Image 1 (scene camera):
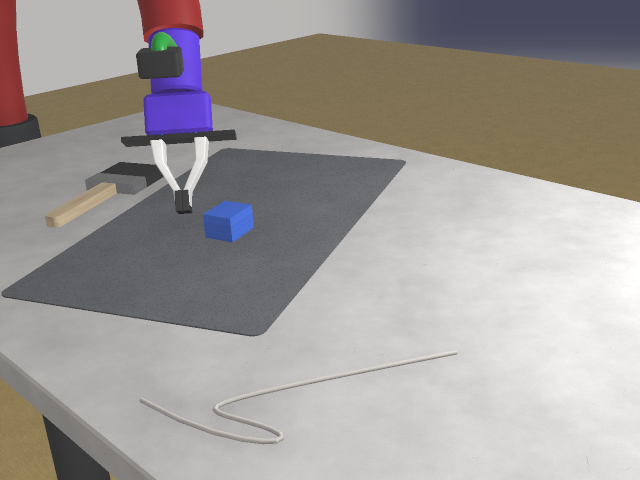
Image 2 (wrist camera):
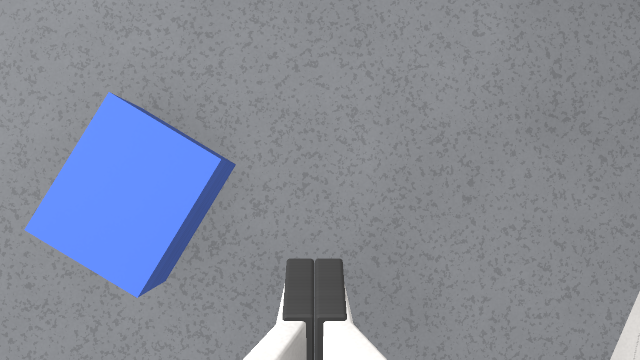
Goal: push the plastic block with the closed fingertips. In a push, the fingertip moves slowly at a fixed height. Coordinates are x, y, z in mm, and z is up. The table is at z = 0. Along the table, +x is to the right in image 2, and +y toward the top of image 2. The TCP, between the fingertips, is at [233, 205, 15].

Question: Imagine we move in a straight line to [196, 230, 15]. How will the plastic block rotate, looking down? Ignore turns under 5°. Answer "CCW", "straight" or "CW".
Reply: CCW
